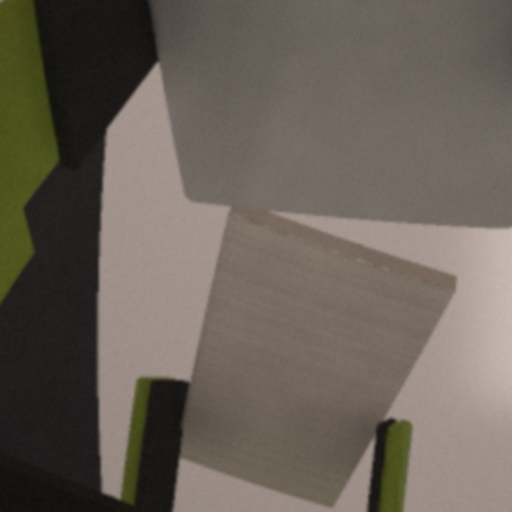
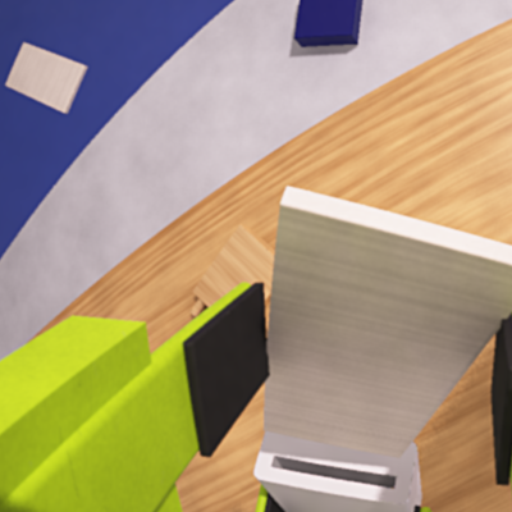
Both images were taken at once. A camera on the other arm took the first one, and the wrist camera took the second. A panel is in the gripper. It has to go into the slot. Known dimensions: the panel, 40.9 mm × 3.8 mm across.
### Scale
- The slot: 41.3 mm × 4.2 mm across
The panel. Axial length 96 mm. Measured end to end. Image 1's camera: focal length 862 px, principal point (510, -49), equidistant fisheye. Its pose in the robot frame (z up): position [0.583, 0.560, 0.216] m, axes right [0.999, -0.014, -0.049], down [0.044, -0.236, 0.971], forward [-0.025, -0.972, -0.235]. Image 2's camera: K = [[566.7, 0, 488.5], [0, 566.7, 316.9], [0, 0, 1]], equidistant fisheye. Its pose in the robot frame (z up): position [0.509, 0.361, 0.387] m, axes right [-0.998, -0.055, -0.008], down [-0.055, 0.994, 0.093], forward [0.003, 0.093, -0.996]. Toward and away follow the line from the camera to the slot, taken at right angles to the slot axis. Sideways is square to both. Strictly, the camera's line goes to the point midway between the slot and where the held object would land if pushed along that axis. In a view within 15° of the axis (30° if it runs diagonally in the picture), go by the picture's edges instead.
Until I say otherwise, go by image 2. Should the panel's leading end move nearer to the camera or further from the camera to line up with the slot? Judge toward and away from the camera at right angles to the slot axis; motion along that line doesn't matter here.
nearer

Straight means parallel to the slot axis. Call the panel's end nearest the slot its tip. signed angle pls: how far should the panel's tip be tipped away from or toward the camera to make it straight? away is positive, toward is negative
-11°

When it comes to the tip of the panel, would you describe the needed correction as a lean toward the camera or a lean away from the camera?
Toward

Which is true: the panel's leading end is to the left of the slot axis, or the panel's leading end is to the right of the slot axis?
right

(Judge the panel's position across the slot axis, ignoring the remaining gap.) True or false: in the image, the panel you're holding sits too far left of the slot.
False

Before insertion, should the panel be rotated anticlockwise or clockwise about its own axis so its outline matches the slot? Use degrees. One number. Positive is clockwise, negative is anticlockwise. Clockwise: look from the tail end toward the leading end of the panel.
4
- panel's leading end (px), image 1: (344, 246)
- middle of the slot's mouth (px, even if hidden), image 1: (351, 187)
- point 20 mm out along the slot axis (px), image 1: (356, 271)
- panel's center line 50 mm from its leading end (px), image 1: (288, 391)
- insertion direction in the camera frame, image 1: [0.08, -0.88, -0.46]
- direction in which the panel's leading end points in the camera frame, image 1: [0.36, -0.83, -0.42]
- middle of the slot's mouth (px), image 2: (332, 471)
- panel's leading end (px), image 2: (332, 439)
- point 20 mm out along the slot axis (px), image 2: (320, 448)
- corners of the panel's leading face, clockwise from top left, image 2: (265, 418), (400, 446), (399, 458), (263, 430)
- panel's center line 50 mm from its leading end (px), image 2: (361, 364)
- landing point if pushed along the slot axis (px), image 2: (342, 461)
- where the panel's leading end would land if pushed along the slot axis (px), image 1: (339, 168)

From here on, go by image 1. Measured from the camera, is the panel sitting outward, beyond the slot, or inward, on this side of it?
Outward

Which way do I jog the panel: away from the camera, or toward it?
toward
